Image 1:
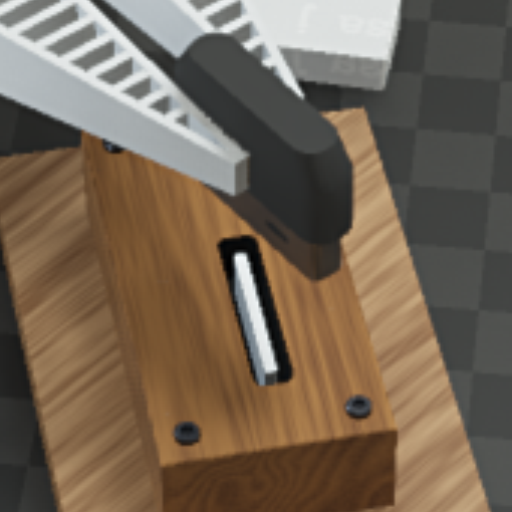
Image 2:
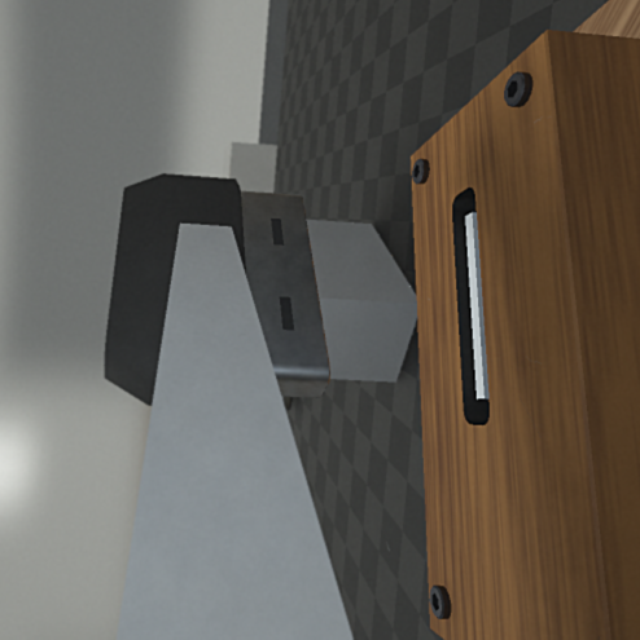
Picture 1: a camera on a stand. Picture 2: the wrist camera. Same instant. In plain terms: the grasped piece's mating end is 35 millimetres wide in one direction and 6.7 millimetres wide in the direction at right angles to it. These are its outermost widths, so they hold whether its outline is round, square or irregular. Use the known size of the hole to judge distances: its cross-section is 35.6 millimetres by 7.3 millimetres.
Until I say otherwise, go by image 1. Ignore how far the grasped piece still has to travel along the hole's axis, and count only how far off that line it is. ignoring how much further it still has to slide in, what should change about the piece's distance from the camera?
make it farther

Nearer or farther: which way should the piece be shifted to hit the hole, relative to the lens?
Farther

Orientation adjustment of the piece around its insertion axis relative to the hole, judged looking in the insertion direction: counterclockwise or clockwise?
clockwise

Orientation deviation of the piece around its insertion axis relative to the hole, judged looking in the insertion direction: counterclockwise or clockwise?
counterclockwise

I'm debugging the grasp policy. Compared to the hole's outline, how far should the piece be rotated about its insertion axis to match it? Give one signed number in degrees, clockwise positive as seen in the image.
27°

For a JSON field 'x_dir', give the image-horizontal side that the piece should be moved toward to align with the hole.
left

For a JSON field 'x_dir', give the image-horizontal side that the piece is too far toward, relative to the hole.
right

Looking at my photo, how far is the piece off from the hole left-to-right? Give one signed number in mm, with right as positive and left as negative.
+1.7 mm
